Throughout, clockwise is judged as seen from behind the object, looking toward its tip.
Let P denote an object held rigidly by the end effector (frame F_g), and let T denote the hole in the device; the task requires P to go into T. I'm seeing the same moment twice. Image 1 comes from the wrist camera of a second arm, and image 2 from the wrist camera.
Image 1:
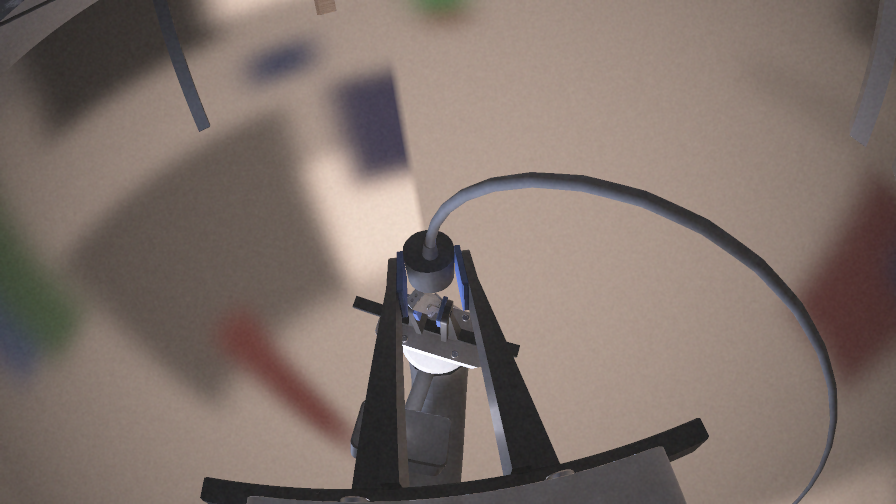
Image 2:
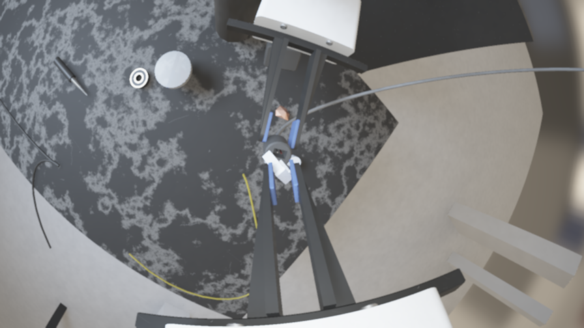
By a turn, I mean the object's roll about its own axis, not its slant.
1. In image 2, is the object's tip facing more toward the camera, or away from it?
Away

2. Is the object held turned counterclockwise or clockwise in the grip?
Counterclockwise

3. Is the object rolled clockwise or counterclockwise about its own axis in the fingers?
Counterclockwise
